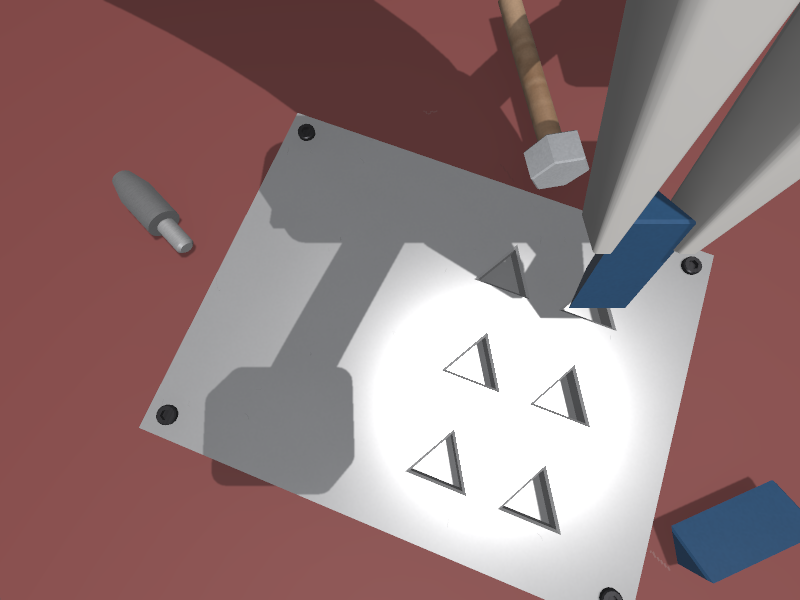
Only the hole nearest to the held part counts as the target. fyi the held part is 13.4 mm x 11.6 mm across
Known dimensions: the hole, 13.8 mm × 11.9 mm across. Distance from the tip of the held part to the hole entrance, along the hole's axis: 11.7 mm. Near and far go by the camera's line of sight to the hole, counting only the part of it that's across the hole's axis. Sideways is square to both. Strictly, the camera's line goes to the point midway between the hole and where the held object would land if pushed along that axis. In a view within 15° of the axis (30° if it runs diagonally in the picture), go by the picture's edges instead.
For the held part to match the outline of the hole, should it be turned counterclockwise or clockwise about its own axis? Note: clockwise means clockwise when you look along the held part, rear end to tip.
clockwise

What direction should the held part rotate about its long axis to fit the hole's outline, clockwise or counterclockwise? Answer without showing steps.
clockwise

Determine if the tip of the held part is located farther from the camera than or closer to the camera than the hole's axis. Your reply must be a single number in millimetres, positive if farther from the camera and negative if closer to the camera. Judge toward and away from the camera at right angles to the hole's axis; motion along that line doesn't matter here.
-4.5

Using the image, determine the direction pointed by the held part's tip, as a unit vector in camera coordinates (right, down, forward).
[0.00, 0.52, 0.86]

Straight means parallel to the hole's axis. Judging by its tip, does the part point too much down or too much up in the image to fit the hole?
down

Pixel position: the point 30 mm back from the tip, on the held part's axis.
[653, 209]

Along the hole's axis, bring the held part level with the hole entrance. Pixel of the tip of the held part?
[574, 305]

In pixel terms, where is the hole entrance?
[592, 304]

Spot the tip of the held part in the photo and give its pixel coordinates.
[592, 295]

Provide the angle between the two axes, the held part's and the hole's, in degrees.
18°
